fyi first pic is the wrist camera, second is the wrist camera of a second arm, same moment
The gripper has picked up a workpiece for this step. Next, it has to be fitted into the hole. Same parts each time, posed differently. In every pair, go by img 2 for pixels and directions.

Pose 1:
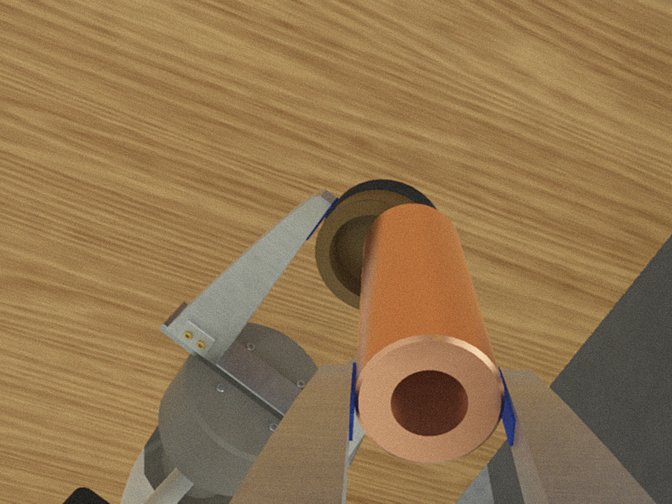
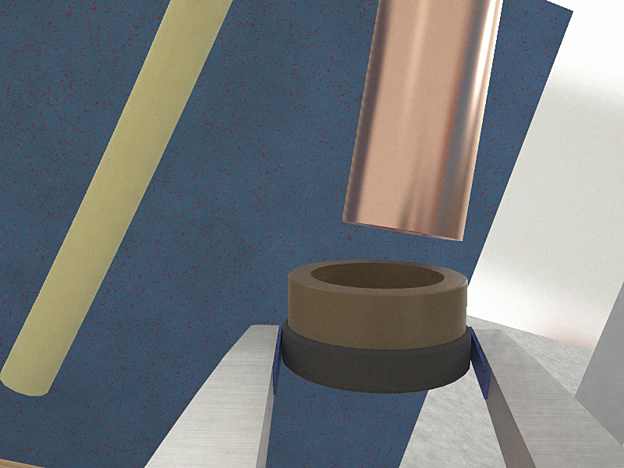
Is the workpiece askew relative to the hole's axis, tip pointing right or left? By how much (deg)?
8 deg left

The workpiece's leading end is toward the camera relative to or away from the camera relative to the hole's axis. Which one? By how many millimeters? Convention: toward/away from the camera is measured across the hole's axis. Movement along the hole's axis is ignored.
17.5 mm away

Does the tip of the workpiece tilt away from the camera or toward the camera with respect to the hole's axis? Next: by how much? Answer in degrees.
9 deg toward

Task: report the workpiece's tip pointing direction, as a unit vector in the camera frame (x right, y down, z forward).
[-0.17, 0.99, 0.00]

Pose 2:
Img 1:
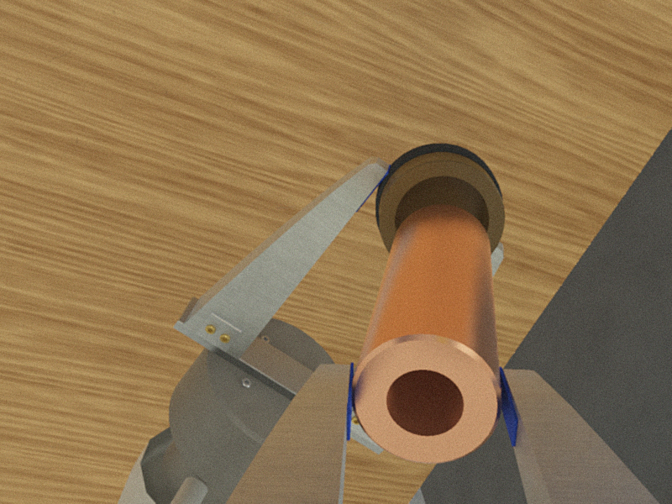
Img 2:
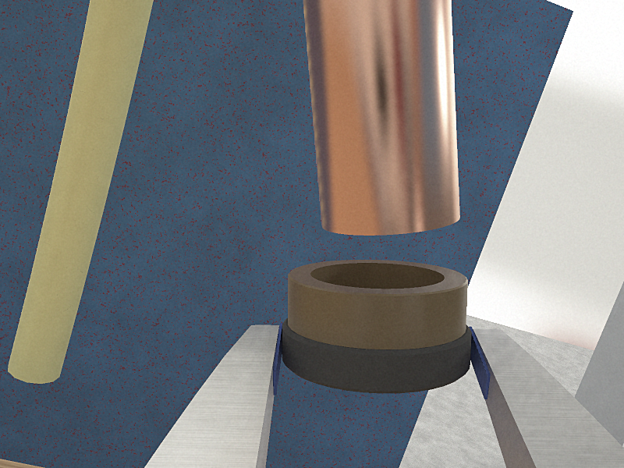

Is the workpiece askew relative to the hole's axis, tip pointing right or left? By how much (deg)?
5 deg right

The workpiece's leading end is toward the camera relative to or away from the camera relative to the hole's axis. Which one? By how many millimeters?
5.5 mm toward

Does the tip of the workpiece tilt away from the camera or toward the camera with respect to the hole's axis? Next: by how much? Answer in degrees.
4 deg away

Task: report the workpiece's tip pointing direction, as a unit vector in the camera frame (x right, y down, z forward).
[0.08, 0.98, 0.20]

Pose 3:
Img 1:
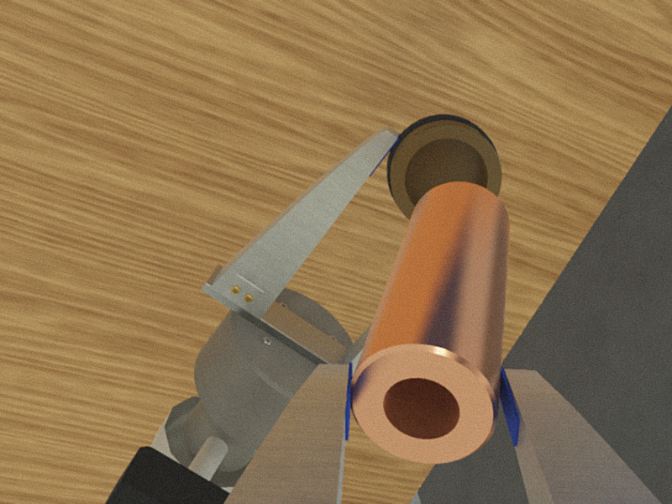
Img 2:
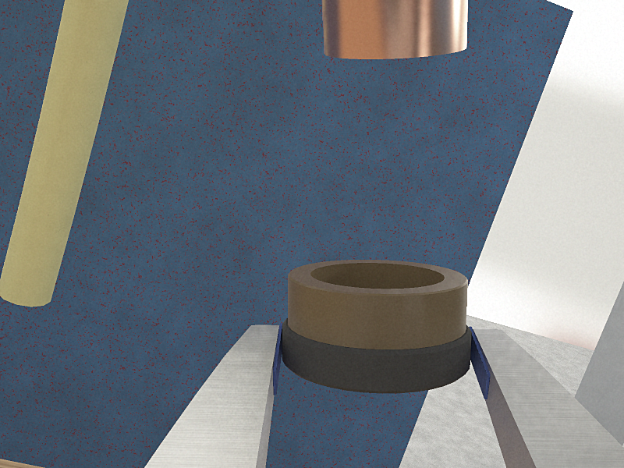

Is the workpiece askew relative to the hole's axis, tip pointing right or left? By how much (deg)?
2 deg right

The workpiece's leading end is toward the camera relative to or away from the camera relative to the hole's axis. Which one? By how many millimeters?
4.1 mm toward

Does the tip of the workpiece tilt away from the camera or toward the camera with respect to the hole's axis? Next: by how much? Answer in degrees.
14 deg away

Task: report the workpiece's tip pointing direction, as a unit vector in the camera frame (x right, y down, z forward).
[0.06, 0.93, 0.37]

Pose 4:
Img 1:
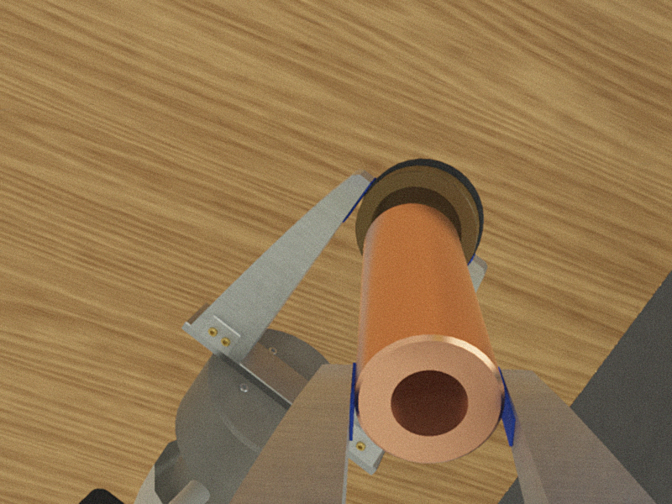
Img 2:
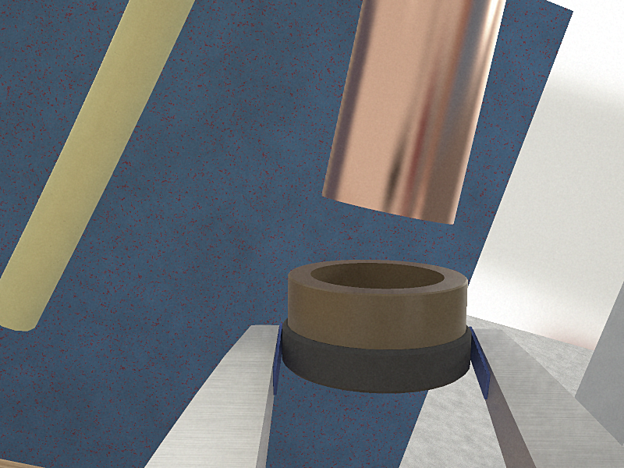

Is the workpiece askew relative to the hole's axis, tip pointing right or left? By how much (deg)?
11 deg left

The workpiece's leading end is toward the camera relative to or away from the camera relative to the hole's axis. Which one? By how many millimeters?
1.0 mm toward

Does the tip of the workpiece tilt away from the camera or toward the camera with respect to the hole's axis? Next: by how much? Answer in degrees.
3 deg toward

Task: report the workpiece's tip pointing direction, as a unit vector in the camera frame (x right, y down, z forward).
[-0.21, 0.97, 0.11]

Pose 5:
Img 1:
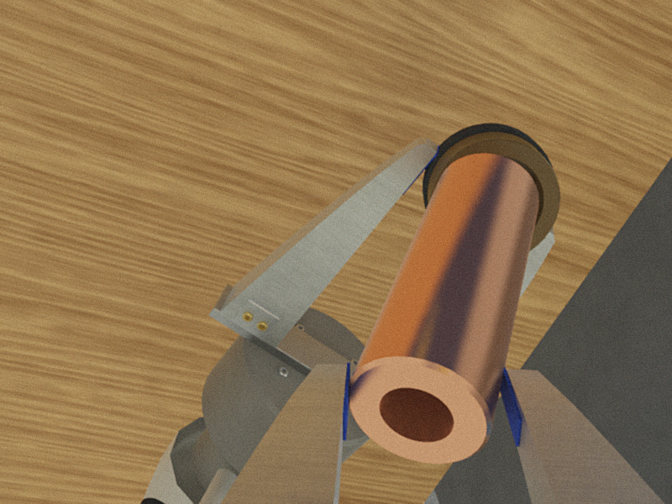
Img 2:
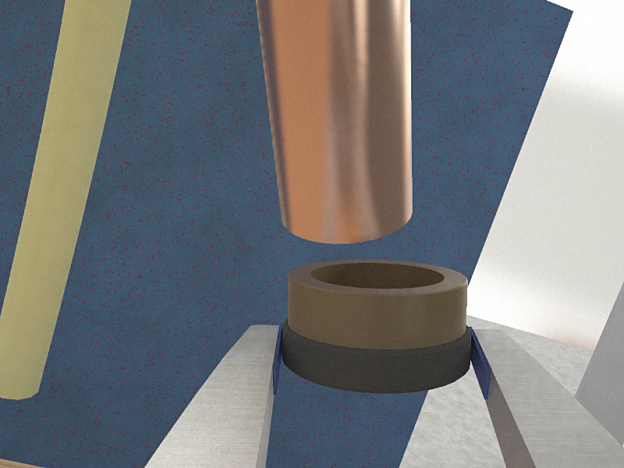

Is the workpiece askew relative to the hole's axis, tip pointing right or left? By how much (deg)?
4 deg right

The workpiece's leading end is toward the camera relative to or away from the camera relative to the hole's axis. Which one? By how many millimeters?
1.6 mm away

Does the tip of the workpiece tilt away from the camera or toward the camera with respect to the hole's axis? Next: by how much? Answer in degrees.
21 deg away

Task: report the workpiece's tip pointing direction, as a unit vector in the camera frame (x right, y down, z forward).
[0.08, 0.88, 0.48]
